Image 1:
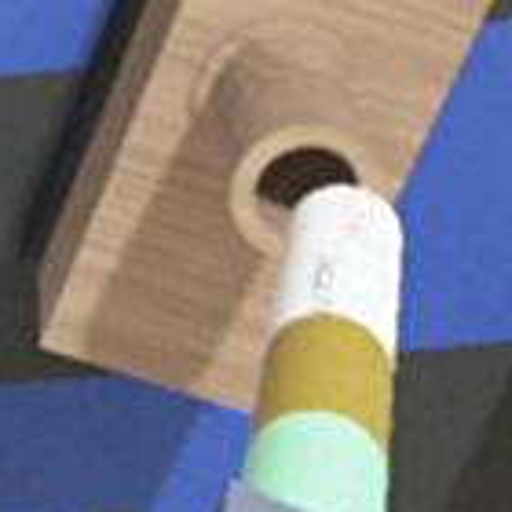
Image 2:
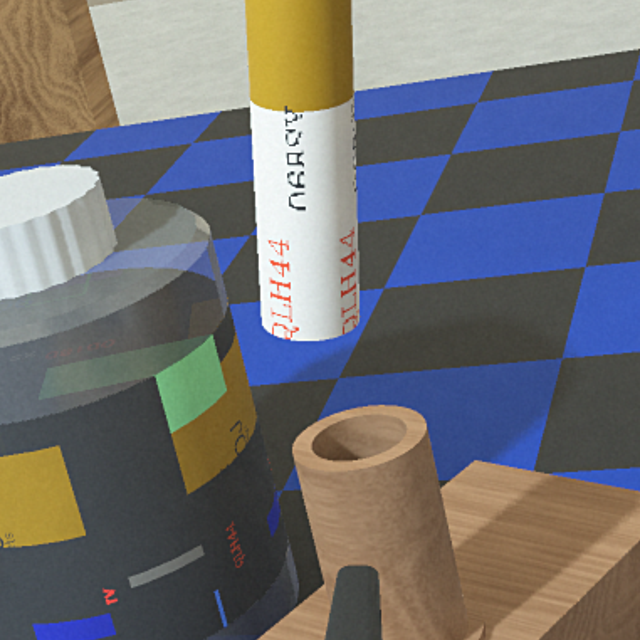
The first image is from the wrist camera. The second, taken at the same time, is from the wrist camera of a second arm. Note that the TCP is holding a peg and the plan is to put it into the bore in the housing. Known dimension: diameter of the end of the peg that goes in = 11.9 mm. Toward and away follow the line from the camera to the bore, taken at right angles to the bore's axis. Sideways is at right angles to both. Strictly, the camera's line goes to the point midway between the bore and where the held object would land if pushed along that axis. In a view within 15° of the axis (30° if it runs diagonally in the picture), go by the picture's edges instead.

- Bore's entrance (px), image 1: (307,194)

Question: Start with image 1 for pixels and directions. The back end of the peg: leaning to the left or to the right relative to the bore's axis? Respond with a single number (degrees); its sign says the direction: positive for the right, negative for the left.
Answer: -10

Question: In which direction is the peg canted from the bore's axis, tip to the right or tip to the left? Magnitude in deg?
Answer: Right, 10°
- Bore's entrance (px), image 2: (359,437)

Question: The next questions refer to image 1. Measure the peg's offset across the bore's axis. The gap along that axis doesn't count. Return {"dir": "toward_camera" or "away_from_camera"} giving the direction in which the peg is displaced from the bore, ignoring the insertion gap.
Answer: {"dir": "toward_camera"}
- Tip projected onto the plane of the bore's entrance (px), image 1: (320,170)
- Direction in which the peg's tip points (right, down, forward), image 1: [0.23, -0.42, 0.88]
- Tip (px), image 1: (342,238)
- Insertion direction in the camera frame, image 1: [0.05, -0.42, 0.91]
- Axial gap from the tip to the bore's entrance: 18.0 mm
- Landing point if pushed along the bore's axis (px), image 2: (341,449)
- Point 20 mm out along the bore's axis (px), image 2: (325,292)
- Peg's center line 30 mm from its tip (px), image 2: (301,81)
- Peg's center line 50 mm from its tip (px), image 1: (312,492)
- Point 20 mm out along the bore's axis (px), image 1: (330,272)
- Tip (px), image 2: (310,319)

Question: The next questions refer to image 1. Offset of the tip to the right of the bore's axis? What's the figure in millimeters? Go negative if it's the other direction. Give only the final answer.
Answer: 2.3

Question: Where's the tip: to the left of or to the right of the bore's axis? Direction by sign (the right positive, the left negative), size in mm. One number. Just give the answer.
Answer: 2.3

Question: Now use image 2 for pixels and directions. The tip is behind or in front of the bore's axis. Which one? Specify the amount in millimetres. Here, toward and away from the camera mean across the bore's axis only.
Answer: In front, 2.2 mm

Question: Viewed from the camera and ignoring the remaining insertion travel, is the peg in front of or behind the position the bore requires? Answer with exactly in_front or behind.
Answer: in_front
